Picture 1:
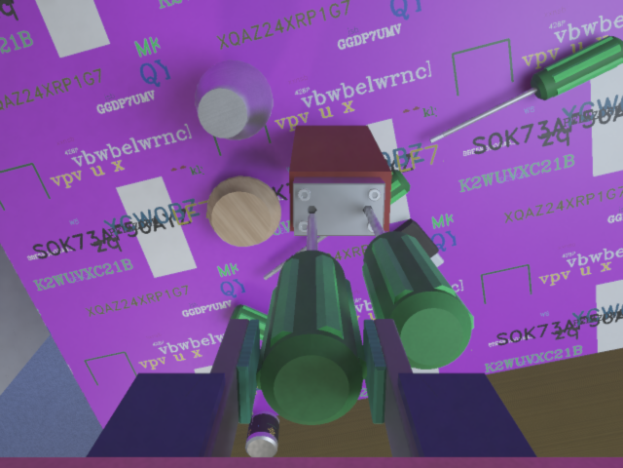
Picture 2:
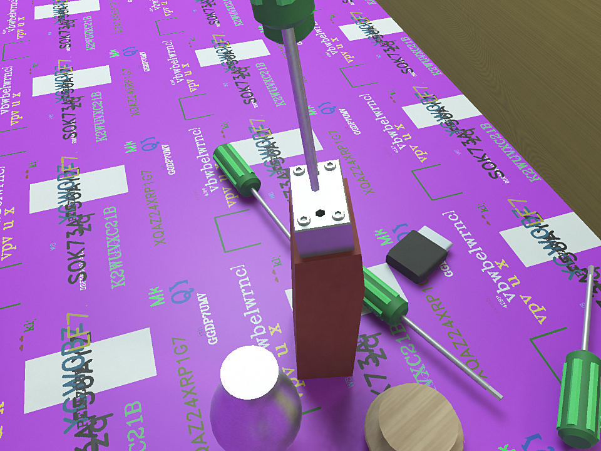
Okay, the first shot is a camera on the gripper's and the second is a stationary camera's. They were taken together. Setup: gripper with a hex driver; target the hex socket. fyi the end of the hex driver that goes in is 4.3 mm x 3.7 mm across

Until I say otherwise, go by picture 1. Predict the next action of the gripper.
It's lined up and straight, so guide it straight in.
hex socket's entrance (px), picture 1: (311, 210)
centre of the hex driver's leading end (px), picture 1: (312, 217)
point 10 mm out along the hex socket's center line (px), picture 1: (311, 214)
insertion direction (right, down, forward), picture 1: [0.00, -0.26, 0.96]
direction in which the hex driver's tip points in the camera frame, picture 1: [0.00, -0.27, 0.96]
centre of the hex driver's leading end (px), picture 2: (315, 189)
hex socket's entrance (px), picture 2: (320, 213)
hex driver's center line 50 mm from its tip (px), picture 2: (299, 97)
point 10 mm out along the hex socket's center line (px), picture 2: (317, 198)
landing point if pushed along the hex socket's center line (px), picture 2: (319, 212)
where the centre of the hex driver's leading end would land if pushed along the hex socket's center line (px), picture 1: (312, 209)

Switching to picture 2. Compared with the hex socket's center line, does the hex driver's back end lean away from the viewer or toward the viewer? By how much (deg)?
0 degrees

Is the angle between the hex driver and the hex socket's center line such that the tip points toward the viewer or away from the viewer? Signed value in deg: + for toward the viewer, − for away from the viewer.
0
